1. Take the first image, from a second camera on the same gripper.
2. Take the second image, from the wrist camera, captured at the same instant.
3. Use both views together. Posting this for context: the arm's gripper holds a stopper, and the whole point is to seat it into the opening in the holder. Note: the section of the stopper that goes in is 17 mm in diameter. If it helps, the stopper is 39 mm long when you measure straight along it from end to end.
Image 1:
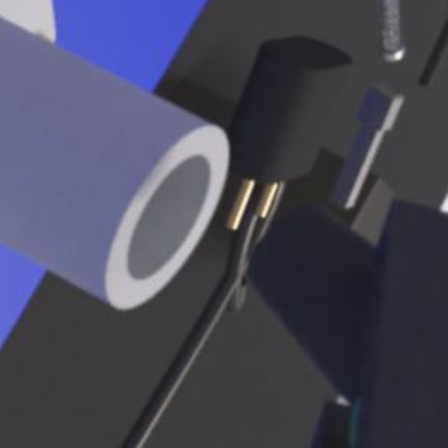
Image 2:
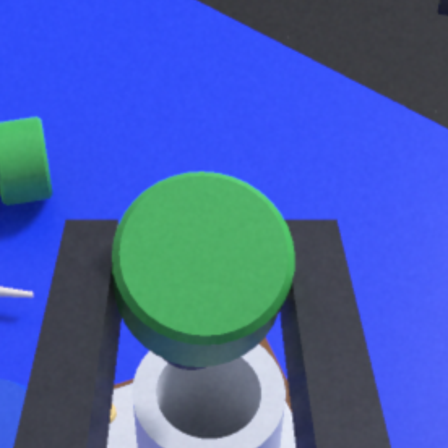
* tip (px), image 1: (287, 246)
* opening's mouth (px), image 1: (170, 217)
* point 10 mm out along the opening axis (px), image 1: (236, 252)
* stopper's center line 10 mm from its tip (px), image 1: (339, 295)
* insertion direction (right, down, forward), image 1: [-0.88, -0.43, 0.20]
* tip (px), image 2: (190, 330)
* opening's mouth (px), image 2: (208, 391)
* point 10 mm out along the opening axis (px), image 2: (208, 360)
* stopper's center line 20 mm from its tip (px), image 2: (196, 295)
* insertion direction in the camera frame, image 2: [0.04, 0.66, 0.75]
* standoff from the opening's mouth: 15.6 mm
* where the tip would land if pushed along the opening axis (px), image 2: (191, 380)
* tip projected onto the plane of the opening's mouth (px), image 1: (184, 192)
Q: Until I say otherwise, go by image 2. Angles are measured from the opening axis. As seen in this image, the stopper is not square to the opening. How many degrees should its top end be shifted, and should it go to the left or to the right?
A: 3 degrees, to the left
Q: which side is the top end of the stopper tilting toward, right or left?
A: right
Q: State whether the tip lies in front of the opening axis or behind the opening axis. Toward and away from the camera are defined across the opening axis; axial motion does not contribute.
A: behind
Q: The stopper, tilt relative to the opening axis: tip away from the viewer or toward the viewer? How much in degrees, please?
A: away, 19 degrees
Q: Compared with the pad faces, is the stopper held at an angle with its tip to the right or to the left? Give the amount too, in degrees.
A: left, 3 degrees
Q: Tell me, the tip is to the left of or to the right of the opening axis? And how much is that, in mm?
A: left, 2.9 mm
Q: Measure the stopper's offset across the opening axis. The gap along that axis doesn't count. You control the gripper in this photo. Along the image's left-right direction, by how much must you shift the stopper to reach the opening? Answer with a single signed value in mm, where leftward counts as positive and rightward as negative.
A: -2.9 mm
